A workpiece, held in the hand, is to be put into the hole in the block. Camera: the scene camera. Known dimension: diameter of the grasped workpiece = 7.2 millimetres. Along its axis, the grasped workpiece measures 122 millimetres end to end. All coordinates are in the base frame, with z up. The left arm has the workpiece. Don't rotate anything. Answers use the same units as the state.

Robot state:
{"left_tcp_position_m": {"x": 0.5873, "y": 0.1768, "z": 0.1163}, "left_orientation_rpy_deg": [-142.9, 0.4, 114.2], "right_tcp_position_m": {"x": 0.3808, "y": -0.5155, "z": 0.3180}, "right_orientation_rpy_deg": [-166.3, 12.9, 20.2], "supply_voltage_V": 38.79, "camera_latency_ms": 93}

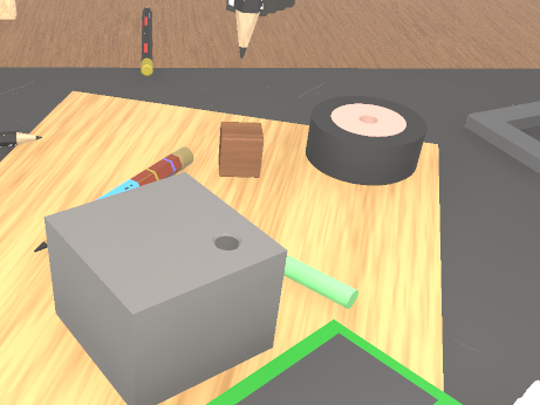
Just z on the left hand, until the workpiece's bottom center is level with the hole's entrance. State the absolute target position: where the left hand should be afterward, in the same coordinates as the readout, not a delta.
{"x": 0.5873, "y": 0.1768, "z": 0.0594}
